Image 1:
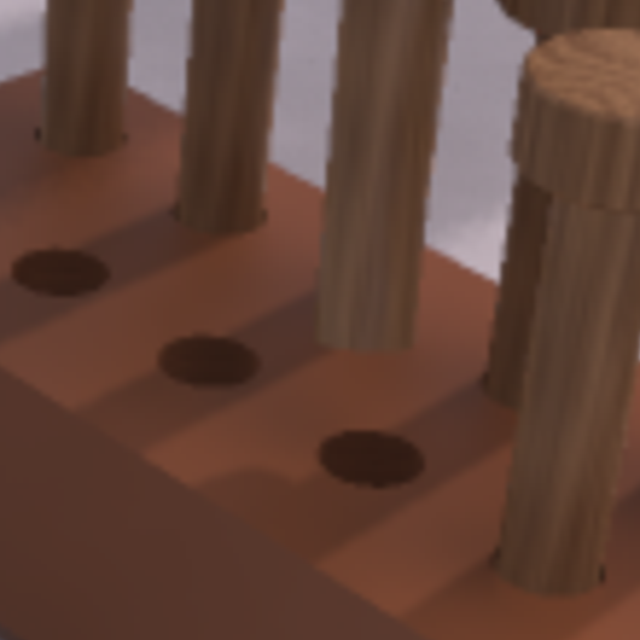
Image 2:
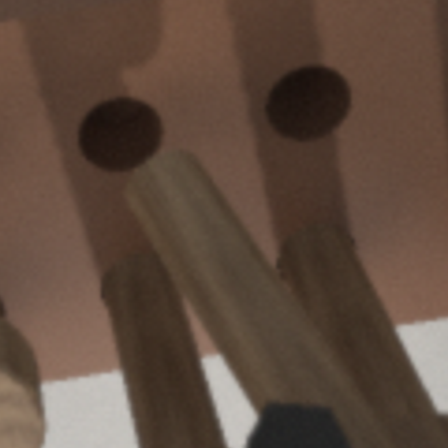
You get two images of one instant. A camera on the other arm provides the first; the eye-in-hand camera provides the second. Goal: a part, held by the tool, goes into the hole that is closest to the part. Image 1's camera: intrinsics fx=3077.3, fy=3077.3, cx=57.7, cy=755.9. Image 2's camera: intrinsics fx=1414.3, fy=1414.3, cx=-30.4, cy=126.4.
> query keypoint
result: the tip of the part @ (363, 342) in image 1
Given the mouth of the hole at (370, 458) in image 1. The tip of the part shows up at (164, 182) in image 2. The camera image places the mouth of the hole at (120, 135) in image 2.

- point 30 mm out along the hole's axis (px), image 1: (404, 189)
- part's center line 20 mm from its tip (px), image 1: (381, 139)
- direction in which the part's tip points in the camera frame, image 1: [-0.06, 0.95, 0.32]
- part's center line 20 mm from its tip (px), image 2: (238, 297)
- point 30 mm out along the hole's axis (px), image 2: (159, 269)
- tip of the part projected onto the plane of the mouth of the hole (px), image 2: (149, 135)
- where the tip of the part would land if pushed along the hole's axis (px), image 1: (351, 441)
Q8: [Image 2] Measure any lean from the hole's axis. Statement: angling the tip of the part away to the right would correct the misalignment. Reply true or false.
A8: true
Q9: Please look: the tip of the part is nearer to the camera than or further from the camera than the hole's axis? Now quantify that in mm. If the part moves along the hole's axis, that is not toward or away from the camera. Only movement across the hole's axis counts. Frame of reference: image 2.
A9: 1 mm further
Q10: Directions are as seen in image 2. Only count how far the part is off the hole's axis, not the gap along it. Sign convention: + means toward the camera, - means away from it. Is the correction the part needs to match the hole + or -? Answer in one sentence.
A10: The correction is +.
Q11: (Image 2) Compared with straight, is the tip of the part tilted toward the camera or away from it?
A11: The tip is tilted 15° toward the camera.
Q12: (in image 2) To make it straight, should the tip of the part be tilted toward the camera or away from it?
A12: The tip should be tilted 15° away from the camera.
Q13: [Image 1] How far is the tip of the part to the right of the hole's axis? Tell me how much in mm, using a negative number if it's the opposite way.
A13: -2
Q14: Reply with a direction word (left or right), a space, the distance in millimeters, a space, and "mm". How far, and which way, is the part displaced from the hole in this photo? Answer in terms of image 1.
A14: left 2 mm
